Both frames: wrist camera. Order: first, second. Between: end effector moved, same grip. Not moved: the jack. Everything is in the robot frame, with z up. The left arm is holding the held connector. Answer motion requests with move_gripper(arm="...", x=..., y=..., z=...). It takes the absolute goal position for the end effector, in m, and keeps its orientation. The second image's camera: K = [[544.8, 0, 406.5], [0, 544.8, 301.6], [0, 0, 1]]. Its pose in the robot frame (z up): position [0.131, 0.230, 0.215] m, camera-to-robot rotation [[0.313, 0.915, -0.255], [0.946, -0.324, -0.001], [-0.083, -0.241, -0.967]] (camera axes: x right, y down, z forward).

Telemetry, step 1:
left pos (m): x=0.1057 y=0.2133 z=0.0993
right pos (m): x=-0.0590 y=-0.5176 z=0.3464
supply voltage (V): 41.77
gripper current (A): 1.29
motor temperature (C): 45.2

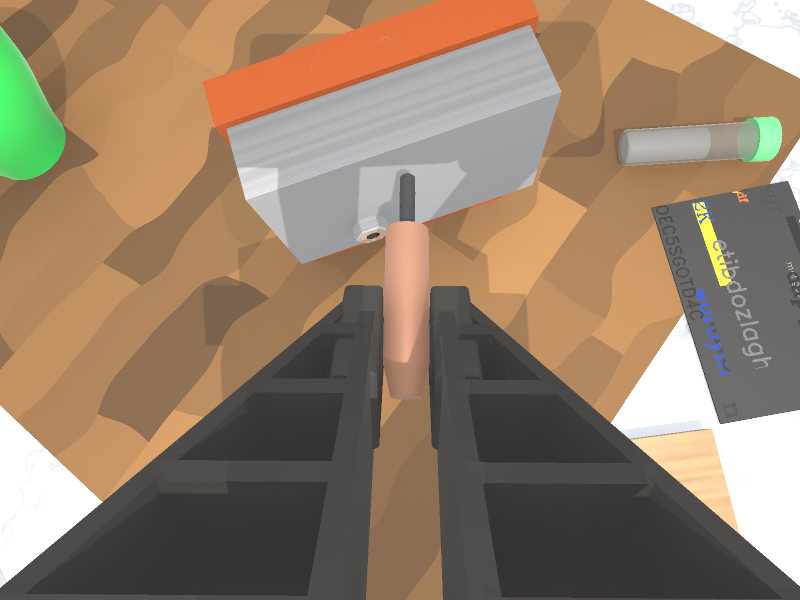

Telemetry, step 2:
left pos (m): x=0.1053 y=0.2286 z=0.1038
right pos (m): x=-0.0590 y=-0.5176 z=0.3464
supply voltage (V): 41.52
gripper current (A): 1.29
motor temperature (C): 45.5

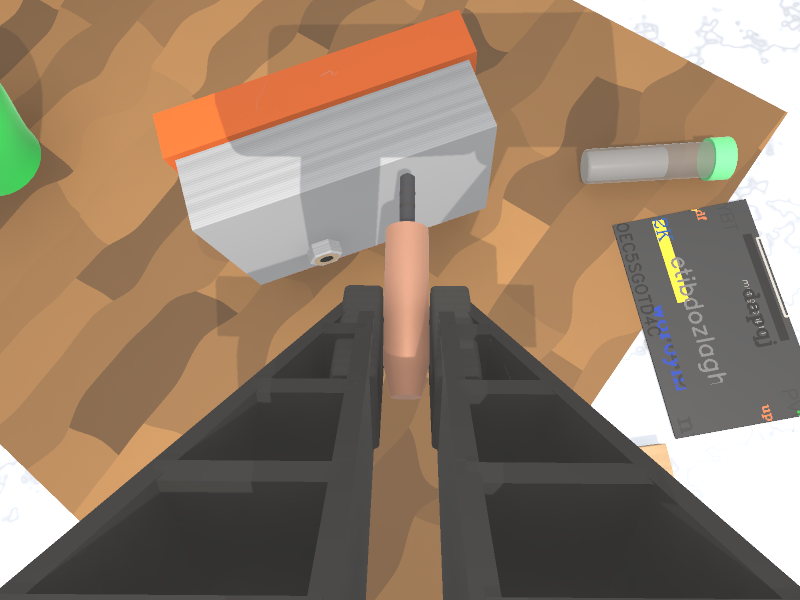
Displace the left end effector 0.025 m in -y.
move_gripper(arm="left", x=0.1053, y=0.2036, z=0.1038)
